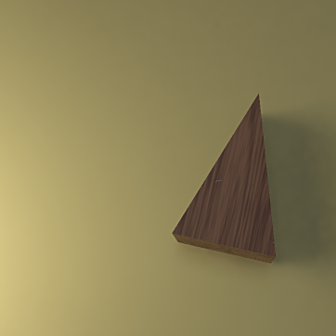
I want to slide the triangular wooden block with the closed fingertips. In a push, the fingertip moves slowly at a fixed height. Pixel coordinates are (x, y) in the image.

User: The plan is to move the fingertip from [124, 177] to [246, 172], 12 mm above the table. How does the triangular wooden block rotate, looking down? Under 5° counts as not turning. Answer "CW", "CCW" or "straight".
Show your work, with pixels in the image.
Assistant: In the image, it goes mostly right.
The center of mass is at [235, 198].
The push's line passes above the center of mass.
Pushing right, above the center of mass, turns it clockwise.
Answer: CW
